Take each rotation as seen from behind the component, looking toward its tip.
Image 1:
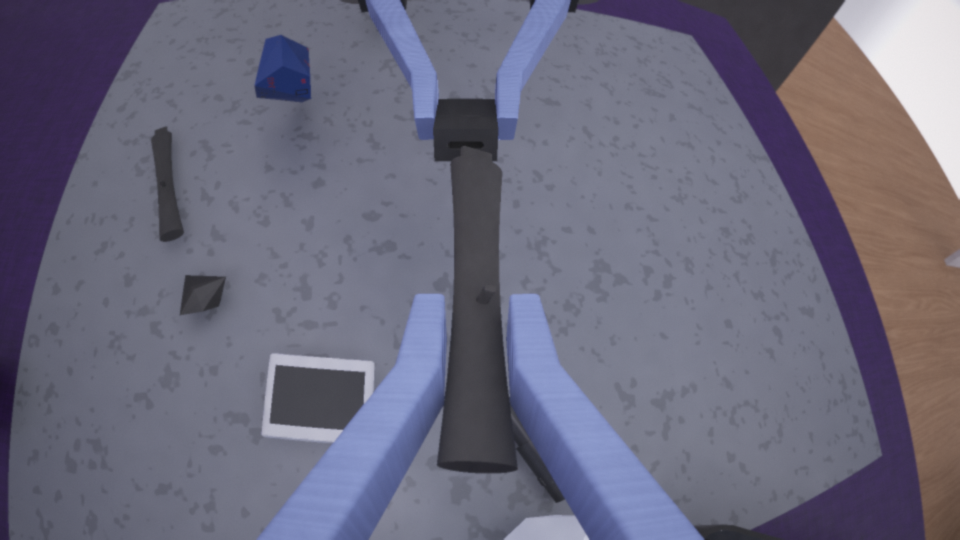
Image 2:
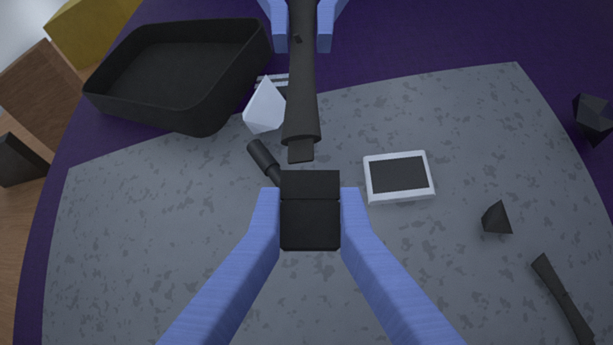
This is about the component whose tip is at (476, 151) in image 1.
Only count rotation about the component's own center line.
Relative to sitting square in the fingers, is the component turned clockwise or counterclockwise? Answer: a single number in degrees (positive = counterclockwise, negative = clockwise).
-19.4
